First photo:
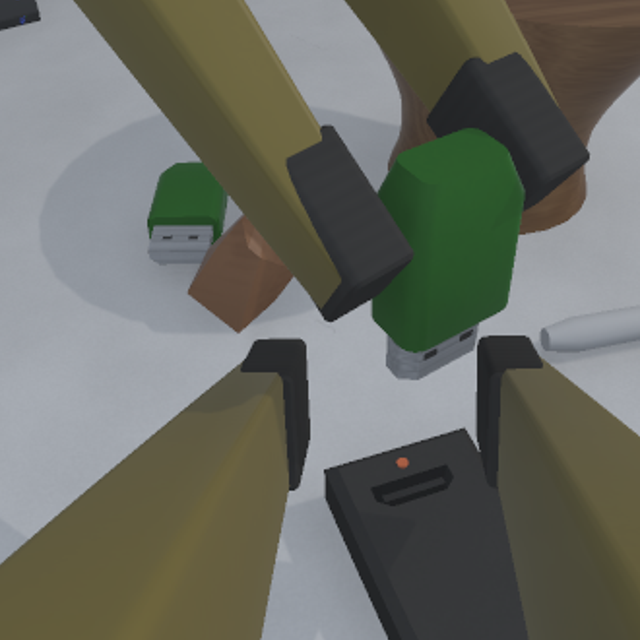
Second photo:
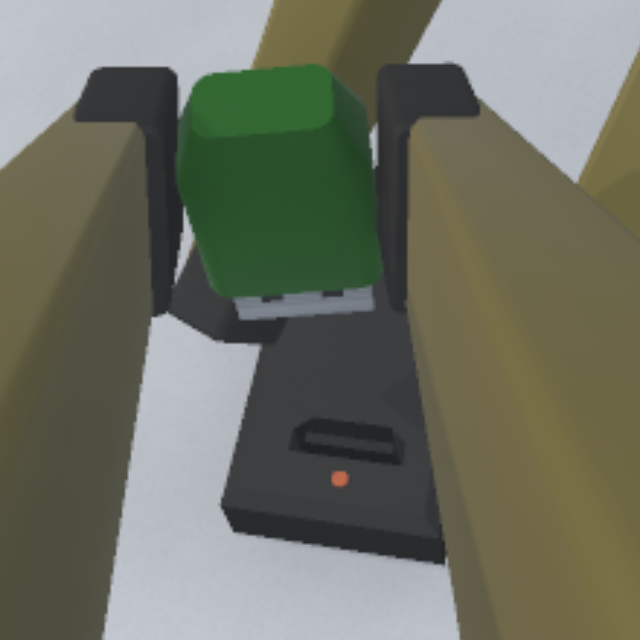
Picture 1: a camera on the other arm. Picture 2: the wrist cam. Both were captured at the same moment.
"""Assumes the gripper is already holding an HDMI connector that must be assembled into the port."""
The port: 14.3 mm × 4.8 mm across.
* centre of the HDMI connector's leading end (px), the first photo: [436, 356]
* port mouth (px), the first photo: [414, 486]
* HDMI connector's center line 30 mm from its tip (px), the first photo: [451, 180]
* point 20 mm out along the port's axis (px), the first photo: [424, 411]
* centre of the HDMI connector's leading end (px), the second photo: [306, 297]
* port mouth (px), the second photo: [348, 440]
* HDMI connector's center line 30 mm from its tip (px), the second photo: [267, 125]
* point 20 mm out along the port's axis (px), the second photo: [325, 363]
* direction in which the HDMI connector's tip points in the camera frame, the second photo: [0.12, 0.61, 0.78]
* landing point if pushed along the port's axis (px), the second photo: [347, 433]
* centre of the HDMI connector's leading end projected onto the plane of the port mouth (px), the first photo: [417, 490]

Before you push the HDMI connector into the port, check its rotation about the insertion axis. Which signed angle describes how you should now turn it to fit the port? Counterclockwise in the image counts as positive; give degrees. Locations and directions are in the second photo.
-13°

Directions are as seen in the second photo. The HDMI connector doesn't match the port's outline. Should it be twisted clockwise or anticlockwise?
clockwise

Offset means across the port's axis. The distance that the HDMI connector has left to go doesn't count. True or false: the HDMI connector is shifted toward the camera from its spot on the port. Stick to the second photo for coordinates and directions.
False

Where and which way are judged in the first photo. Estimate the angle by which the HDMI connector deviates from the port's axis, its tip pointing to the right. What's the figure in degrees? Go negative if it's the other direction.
2

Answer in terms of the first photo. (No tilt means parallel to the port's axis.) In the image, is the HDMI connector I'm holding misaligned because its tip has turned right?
Yes
